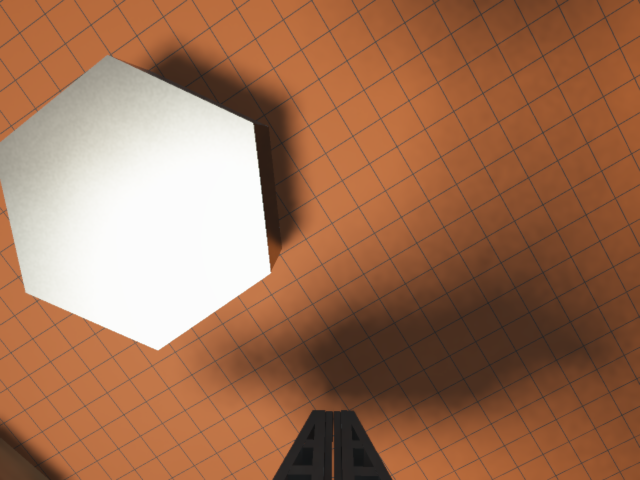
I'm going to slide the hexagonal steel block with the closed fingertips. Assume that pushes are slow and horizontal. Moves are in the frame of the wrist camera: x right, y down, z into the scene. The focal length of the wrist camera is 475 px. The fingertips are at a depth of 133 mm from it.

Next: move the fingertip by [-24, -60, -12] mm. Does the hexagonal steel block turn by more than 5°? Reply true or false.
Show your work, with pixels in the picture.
The push goes from [333, 418] to [239, 201].
In the picture, it goes mostly up.
The center of mass is at [154, 204].
The push's line passes right of the center of mass.
Pushing up, right of the center of mass, turns it counterclockwise.
Answer: true

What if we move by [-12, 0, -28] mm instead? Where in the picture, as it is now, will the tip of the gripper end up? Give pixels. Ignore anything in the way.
[284, 464]

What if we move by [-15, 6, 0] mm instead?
[280, 441]
